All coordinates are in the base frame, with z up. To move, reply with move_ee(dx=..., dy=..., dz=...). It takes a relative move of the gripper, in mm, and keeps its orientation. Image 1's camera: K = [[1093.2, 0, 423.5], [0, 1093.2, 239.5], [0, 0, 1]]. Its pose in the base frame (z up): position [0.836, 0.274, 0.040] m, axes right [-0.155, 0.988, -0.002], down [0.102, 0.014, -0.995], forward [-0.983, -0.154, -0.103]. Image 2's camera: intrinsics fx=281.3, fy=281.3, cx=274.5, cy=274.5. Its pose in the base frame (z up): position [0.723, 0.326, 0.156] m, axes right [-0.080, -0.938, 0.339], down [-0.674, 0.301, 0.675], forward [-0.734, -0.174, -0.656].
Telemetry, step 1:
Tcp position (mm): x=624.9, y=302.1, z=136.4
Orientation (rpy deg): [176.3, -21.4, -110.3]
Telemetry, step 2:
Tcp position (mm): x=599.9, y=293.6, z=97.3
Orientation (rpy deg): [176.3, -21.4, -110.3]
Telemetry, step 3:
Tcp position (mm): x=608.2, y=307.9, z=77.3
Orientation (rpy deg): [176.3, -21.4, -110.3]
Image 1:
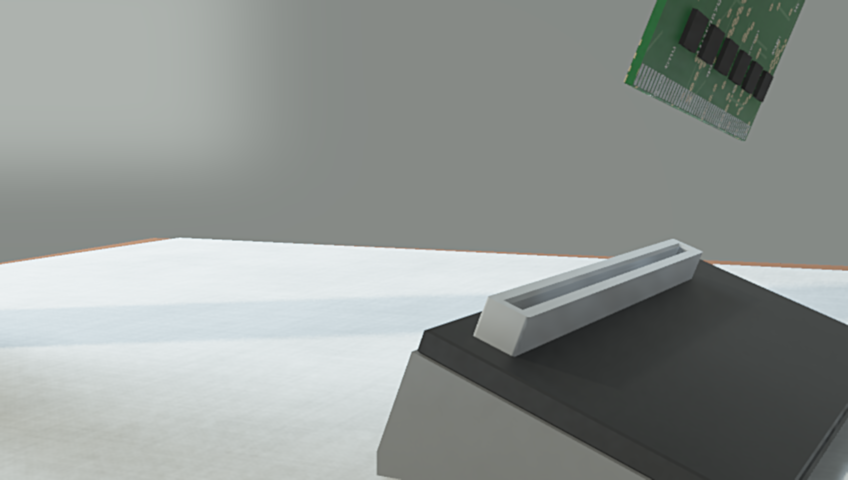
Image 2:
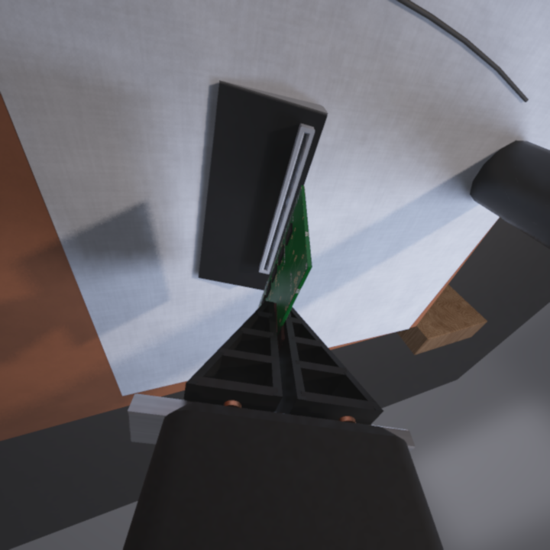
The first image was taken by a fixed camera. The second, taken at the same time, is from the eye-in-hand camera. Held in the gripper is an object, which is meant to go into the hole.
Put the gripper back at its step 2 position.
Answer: move_ee(dx=-8.3, dy=-14.3, dz=20.0)
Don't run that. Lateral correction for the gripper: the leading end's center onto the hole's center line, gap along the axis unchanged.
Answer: move_ee(dx=11.6, dy=-4.6, dz=0.1)
